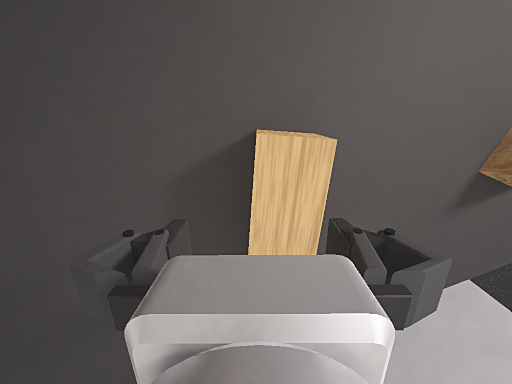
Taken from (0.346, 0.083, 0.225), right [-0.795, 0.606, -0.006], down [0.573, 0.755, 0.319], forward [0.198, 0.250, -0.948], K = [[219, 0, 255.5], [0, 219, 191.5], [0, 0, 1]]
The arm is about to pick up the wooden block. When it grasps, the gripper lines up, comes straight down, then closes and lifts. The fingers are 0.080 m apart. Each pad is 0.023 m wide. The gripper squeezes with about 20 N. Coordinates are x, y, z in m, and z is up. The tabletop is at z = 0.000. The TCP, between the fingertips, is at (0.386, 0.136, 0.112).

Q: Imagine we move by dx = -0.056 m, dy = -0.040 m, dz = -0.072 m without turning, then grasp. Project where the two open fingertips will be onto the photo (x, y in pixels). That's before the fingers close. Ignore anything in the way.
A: (233, 118) and (333, 117)

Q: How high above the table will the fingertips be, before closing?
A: 0.040 m

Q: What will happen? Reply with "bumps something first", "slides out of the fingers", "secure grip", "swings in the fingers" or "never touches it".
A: slides out of the fingers

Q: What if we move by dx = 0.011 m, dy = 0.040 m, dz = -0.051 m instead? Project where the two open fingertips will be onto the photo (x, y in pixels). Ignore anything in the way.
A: (229, 245) and (322, 245)

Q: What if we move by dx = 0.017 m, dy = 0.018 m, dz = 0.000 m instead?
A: (189, 271) and (318, 271)
